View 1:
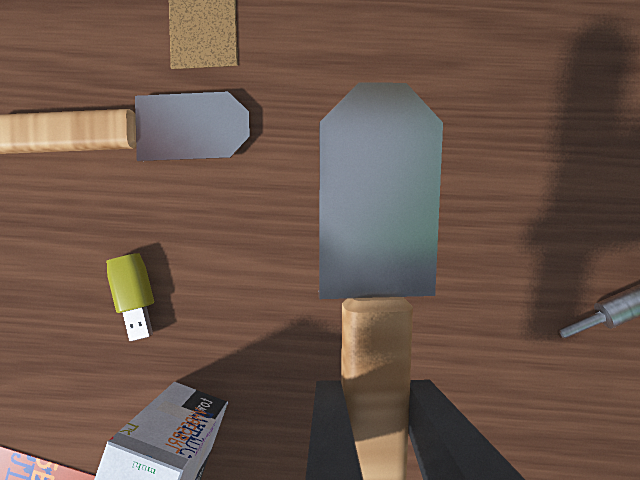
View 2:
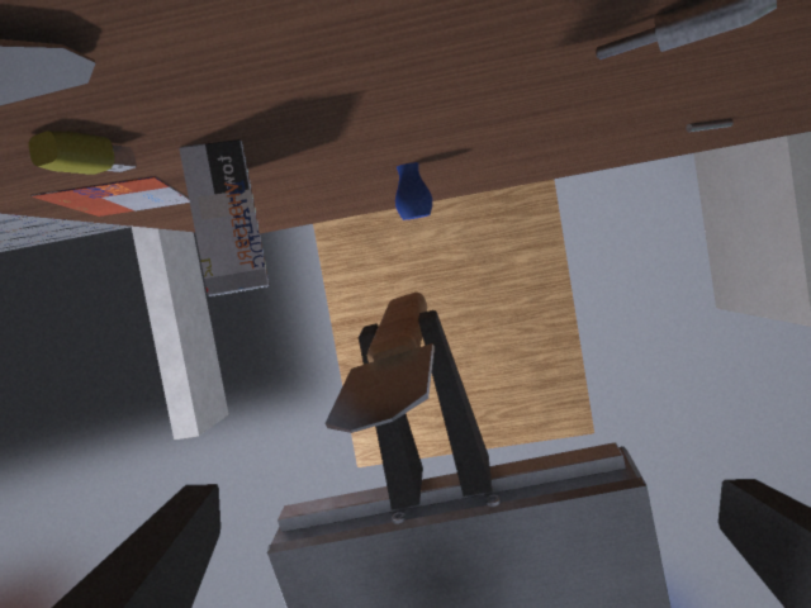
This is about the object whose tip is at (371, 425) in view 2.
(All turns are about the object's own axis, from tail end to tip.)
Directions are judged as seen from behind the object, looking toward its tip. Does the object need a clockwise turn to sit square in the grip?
No
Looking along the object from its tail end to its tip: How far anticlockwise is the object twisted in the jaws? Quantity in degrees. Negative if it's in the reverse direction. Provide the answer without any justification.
-4
